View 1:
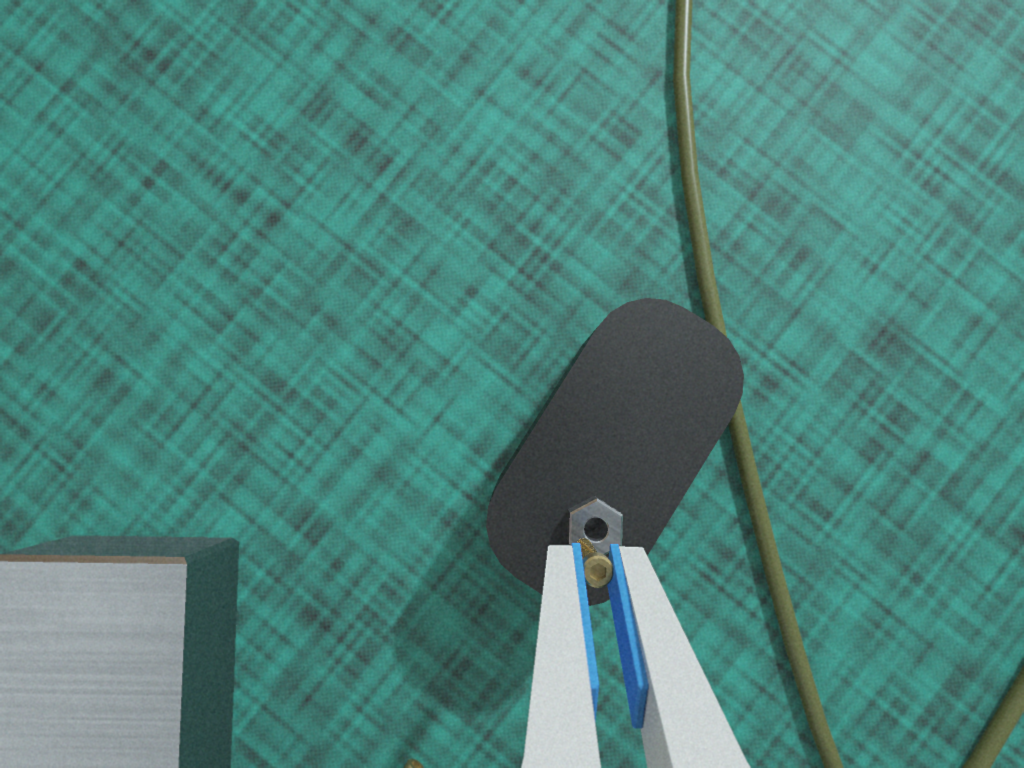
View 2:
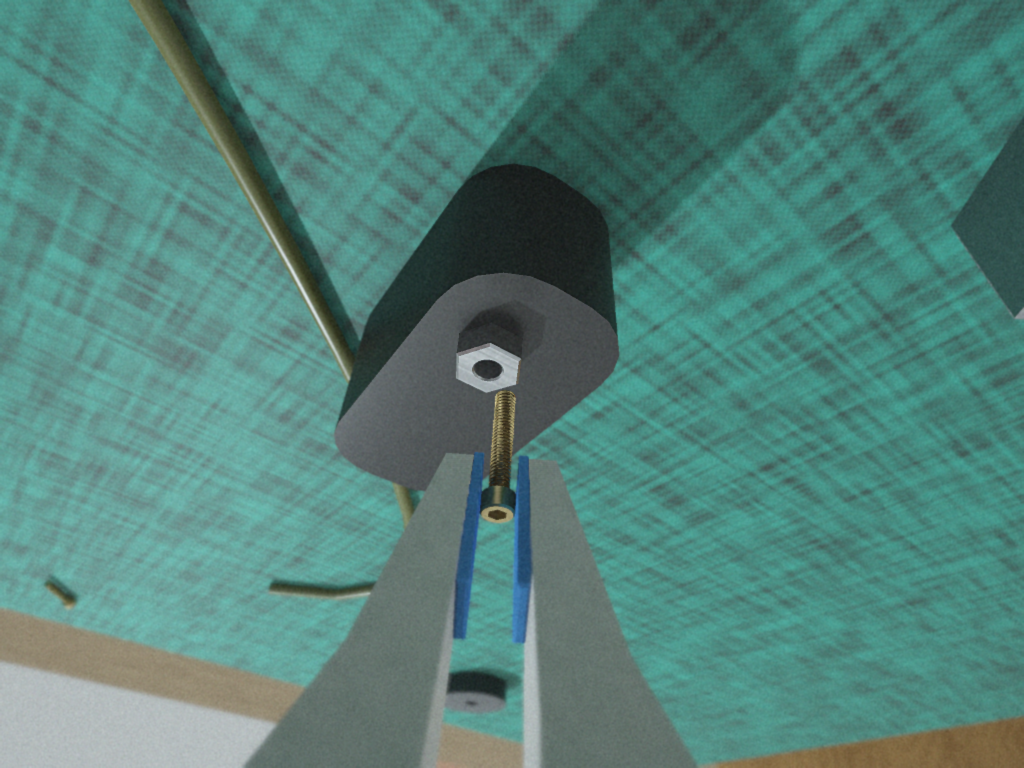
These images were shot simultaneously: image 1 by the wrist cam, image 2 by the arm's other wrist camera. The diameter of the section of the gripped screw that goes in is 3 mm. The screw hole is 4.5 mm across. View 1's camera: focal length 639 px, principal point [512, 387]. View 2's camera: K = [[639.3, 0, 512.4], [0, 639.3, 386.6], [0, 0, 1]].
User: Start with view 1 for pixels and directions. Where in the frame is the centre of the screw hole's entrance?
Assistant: [596, 529]
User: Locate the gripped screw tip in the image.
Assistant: [583, 546]
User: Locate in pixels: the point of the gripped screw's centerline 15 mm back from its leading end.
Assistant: [594, 564]
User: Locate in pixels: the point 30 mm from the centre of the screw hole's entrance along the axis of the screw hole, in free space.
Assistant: [623, 564]
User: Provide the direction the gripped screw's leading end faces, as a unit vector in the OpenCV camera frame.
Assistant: [0.00, 0.06, 1.00]
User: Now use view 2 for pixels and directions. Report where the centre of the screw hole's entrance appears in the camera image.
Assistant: [487, 370]
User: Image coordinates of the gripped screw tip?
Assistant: [505, 396]
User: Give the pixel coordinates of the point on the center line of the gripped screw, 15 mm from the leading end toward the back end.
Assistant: [499, 482]
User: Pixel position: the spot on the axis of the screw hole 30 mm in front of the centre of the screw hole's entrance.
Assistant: [470, 545]
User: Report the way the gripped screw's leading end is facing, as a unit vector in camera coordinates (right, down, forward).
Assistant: [0.05, -0.75, 0.66]
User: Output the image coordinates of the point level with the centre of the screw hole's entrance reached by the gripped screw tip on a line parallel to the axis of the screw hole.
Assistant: [507, 363]
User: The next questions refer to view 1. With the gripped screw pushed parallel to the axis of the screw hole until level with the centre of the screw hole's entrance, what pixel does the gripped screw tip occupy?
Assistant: [579, 539]
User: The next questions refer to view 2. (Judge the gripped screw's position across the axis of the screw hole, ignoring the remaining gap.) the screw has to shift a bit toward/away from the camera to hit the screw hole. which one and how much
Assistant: away, 2 mm
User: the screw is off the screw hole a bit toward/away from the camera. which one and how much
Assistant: toward, 2 mm
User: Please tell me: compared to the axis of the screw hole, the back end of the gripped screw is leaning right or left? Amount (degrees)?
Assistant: 0°
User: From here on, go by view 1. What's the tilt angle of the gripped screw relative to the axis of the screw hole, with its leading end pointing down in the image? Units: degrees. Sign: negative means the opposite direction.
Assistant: 0
